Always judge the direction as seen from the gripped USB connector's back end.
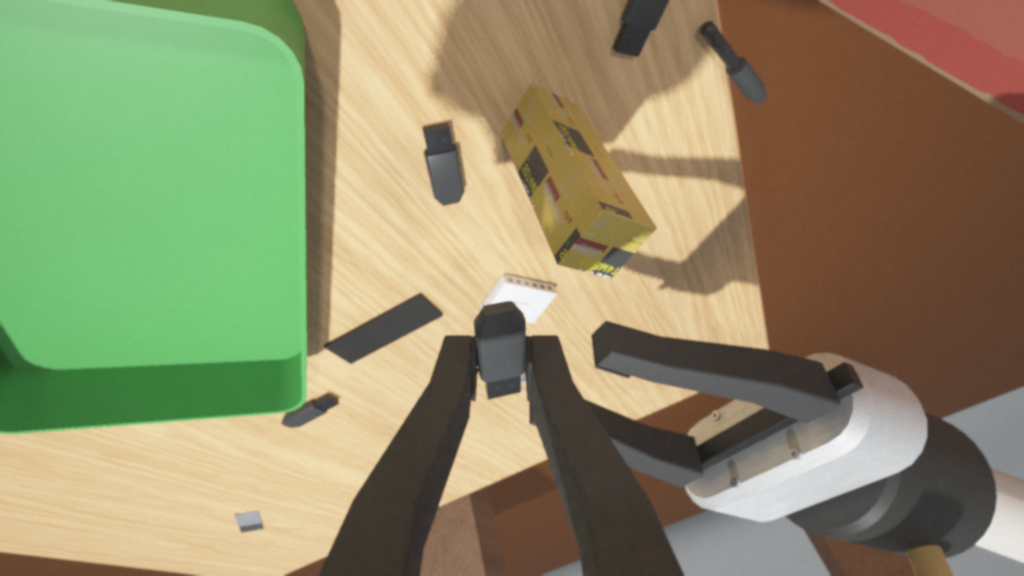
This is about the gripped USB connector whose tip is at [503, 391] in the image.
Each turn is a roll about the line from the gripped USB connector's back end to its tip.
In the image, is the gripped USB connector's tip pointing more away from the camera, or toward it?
away

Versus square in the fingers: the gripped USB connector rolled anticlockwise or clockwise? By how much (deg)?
anticlockwise, 13°
